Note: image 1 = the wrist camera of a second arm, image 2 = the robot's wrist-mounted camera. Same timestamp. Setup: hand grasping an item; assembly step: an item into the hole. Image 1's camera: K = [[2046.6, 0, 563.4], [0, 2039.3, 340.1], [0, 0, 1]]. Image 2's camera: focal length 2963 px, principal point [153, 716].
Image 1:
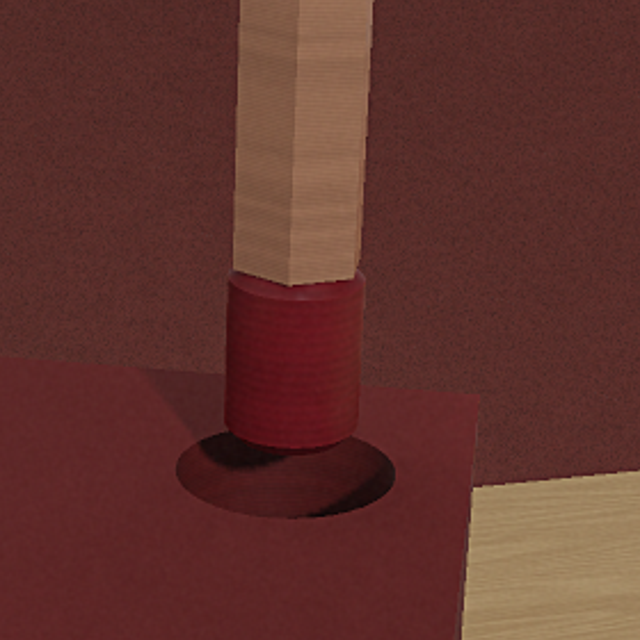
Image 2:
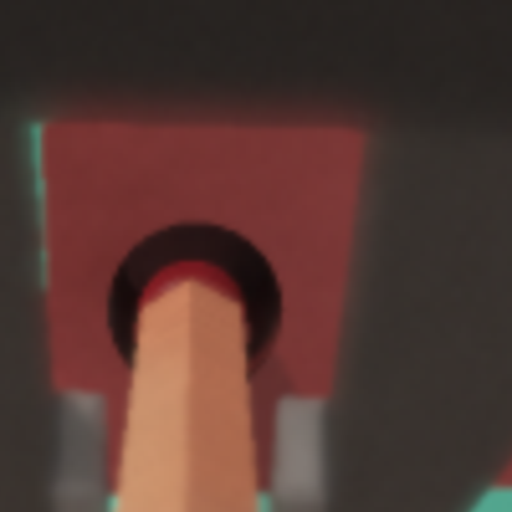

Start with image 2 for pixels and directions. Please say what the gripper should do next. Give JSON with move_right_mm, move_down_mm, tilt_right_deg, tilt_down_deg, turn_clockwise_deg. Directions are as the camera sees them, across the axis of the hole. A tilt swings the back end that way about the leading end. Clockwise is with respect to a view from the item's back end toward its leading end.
{"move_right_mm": 0.2, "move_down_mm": 0.2, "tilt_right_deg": 0, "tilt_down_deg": 0, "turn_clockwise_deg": 0}
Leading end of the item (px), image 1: [290, 434]
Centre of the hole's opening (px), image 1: [286, 469]
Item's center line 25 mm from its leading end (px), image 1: [304, 72]
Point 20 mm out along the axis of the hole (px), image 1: [297, 189]
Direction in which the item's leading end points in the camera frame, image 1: [-0.08, 0.93, 0.36]
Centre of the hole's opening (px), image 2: [195, 310]
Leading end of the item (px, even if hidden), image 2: [192, 312]
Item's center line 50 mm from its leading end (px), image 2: [190, 420]
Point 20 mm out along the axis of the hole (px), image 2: [194, 347]
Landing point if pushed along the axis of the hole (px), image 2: [192, 308]
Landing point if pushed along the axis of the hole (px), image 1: [289, 471]
